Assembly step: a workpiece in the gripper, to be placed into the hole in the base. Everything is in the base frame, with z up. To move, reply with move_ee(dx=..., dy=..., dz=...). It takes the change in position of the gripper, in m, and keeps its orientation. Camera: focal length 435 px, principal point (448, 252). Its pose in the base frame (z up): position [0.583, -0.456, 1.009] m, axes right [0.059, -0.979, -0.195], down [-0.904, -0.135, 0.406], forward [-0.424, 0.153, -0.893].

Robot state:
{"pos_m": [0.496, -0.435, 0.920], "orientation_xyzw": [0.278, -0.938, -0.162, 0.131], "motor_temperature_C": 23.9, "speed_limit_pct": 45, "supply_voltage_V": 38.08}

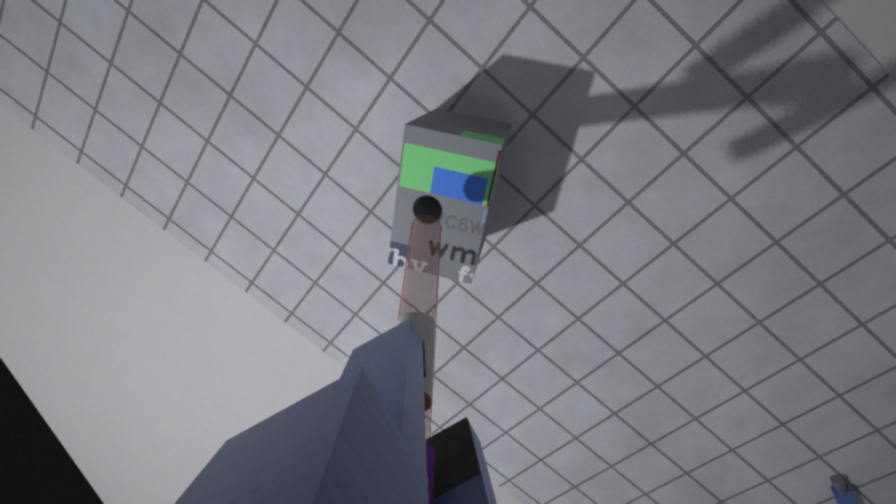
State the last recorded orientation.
[0.278, -0.938, -0.162, 0.131]
